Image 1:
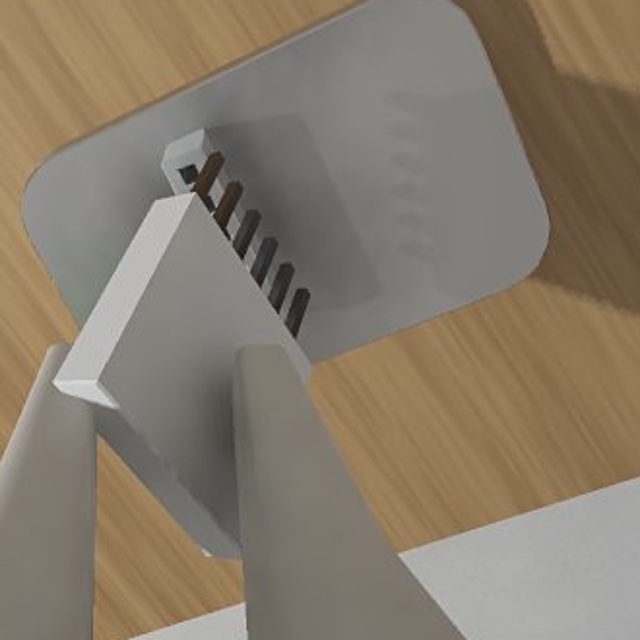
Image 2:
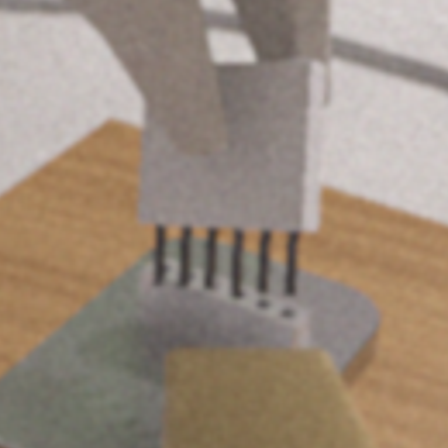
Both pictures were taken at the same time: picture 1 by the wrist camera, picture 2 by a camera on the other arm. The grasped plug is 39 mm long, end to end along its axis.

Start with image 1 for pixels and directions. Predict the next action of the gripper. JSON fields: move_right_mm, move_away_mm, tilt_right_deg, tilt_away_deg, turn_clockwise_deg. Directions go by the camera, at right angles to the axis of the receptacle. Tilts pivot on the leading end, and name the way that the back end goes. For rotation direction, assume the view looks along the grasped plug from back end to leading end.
{"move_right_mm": -4.8, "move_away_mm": 5.1, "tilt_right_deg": 20, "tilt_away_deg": -26, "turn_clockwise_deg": 0}
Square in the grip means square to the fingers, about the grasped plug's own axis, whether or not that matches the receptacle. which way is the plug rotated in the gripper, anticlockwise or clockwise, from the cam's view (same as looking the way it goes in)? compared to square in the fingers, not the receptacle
anticlockwise
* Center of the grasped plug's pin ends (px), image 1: [262, 227]
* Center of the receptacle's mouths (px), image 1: [228, 252]
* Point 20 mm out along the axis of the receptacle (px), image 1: [228, 311]
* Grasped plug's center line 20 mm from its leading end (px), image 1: [214, 341]
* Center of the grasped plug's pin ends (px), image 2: [222, 291]
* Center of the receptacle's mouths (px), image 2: [224, 289]
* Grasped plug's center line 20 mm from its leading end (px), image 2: [228, 174]
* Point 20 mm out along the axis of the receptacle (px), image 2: [231, 191]
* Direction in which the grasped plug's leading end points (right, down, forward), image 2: [-0.05, 1.00, 0.03]
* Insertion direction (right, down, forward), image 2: [-0.04, 0.83, 0.56]
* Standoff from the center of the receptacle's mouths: 4 mm
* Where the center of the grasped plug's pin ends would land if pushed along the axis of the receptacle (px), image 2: [221, 311]
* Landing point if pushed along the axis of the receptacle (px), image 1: [261, 217]
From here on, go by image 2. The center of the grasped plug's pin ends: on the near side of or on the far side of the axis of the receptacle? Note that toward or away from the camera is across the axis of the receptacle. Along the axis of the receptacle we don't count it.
Near side
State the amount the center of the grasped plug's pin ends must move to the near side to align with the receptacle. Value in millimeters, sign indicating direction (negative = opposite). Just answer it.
-7
